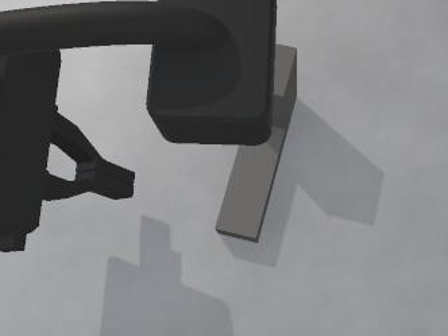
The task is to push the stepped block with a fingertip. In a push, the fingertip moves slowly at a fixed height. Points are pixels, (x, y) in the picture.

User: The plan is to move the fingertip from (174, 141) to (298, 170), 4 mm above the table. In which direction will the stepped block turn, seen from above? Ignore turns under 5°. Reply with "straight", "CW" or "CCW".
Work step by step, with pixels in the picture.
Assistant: In the picture, it goes mostly right.
The center of mass is at (263, 125). Projected to the push's height, it's at (265, 136).
The push's line passes below the center of mass.
Pushing right, below the center of mass, turns it counterclockwise.
Answer: CCW
